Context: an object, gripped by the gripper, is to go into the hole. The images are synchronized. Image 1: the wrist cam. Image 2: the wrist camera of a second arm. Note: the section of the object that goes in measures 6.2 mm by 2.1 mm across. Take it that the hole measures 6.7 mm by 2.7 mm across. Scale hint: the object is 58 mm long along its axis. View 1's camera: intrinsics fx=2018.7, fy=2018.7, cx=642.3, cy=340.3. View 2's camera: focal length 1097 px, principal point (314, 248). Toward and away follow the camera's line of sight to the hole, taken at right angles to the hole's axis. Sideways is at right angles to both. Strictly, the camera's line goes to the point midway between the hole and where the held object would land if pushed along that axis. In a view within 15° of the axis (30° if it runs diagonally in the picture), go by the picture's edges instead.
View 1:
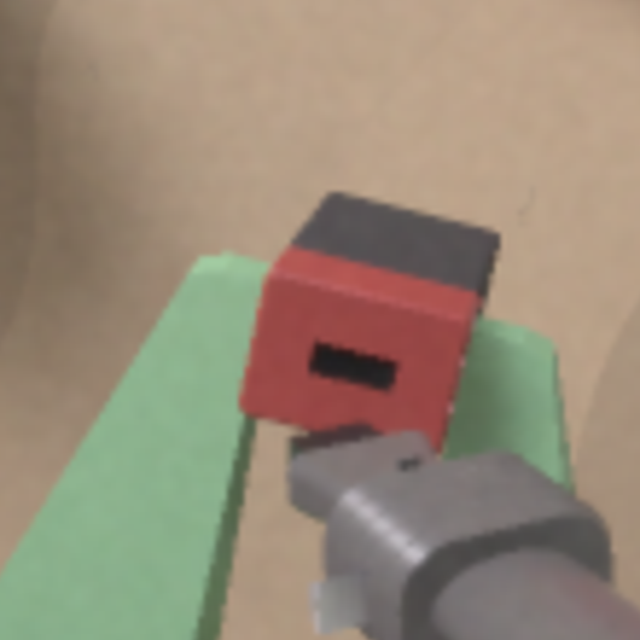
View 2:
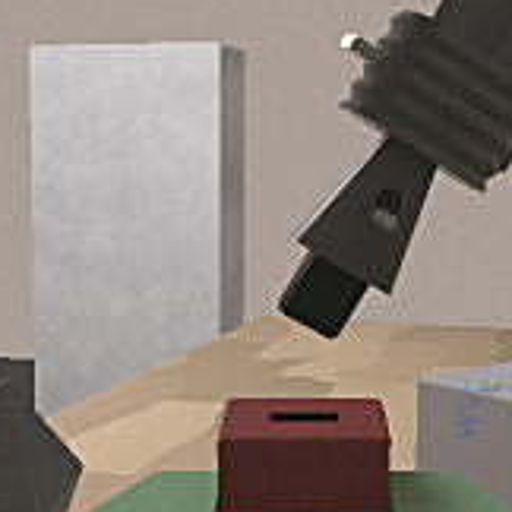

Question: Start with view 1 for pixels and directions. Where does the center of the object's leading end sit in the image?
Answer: (325, 440)
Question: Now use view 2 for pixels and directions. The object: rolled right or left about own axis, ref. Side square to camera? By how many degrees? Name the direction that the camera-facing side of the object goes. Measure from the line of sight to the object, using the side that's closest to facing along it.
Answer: right, 21°
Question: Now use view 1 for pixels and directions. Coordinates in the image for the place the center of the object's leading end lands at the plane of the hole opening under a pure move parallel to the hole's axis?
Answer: (346, 398)
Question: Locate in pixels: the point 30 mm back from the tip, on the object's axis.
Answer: (514, 602)
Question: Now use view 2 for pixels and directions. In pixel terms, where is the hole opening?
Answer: (304, 417)
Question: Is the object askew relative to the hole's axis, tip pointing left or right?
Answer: left
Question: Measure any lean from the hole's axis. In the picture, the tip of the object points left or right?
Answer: left
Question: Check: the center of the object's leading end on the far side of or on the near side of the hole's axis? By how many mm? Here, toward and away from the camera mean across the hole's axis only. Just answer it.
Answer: near side, 2.6 mm
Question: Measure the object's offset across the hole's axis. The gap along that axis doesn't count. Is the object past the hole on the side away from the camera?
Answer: No
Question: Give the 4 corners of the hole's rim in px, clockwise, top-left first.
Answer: (270, 412), (338, 412), (339, 422), (269, 422)
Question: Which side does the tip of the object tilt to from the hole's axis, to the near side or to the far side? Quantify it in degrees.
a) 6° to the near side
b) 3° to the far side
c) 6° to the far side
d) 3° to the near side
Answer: a
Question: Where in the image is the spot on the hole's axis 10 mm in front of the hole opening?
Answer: (304, 317)
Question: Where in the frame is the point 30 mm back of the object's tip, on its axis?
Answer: (475, 46)
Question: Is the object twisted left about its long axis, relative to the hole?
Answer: no
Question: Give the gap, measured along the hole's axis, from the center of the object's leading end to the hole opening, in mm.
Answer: 10.0 mm
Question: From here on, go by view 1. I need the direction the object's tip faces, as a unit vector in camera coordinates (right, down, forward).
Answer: [-0.51, -0.29, 0.81]
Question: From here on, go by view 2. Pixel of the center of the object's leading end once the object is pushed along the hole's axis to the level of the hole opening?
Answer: (304, 426)
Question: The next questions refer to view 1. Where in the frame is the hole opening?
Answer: (352, 367)
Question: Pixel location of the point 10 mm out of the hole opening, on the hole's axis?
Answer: (331, 408)
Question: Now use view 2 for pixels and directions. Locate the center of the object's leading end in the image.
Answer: (304, 324)
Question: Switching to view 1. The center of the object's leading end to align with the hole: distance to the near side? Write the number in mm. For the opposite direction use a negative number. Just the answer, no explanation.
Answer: 2.5
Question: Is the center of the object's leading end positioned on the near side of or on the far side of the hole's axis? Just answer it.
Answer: far side
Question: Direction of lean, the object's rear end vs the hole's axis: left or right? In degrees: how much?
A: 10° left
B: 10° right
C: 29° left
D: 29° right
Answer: D
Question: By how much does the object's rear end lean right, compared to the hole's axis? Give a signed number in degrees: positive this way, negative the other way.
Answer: 29
